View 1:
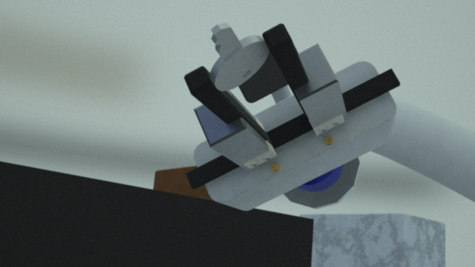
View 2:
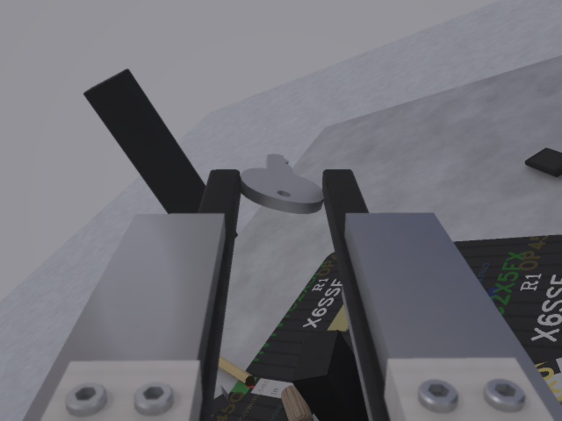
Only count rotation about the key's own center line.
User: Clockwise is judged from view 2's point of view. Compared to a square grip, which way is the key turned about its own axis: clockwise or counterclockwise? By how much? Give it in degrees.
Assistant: 13° clockwise
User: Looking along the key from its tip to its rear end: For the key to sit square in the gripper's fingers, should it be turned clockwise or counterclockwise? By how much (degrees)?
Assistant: 13° clockwise
